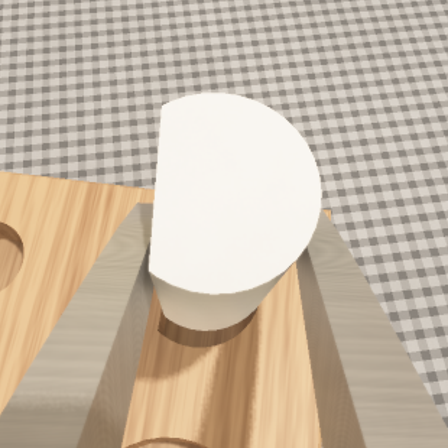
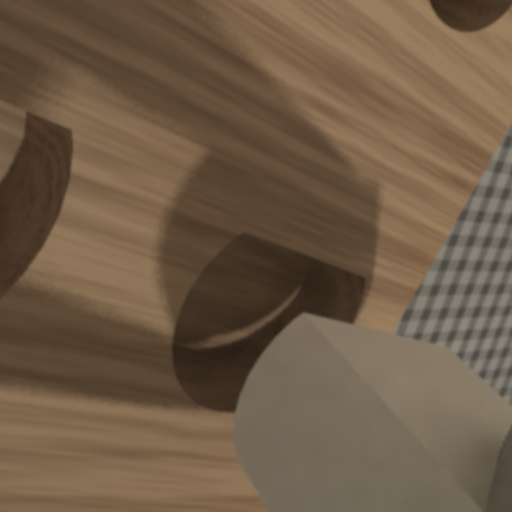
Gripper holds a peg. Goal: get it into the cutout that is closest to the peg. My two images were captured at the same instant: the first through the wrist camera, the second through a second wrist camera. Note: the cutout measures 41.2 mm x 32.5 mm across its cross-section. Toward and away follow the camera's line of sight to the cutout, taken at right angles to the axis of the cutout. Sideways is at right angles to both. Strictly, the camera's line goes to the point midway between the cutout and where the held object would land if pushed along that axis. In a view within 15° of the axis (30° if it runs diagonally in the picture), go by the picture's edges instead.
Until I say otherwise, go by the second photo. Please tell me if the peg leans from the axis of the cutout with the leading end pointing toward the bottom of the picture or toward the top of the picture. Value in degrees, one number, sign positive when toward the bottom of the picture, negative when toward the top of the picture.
-5

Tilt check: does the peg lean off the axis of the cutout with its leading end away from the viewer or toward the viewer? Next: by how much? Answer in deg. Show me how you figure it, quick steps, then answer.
Leading end at (348,391)
20 mm back along its center line: (413,466)
If it were straight, that would be at (427,461)
The difference has a component of 7.4 px toward the viewer
At about 3.41 px/mm, that's 7.4 / 3.41 = 2.2 mm
Its rear end leans asin(2.2 / 20) = 6° that way, so its leading end points away from the viewer
=> Away, 6°

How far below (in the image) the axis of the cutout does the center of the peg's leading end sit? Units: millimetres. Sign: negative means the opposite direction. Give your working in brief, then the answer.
Leading end at (348,391), cutout at (277,313)
Gap along the axis ≈ 23.4 mm
Pushed straight in, it lands at (272,323)
Its miss has a component of 10.5 px toward the bottom of the picture
Scale that way ≈ 5.66 px/mm
Offset = 10.5 / 5.66 = 1.9 mm
=> 1.9

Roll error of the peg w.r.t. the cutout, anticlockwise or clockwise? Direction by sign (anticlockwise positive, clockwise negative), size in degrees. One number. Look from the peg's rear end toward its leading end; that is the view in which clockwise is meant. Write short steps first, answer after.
Across its leading end, its midline runs from (305,473) to (393,308)
Matched to the cutout, that would run from (298,472) to (399,310)
So it's rolled about 5° anticlockwise
=> 5

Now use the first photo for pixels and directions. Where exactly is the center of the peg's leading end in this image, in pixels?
(206,262)

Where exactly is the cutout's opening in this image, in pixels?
(200,286)

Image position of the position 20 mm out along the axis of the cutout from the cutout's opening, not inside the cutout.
(199,266)

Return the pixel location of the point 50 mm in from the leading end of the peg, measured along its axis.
(212,216)

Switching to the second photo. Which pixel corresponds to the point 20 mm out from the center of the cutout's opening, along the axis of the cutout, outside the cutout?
(341,369)

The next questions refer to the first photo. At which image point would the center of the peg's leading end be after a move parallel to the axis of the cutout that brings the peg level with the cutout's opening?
(206,285)

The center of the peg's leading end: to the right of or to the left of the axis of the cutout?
Right

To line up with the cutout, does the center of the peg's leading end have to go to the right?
No
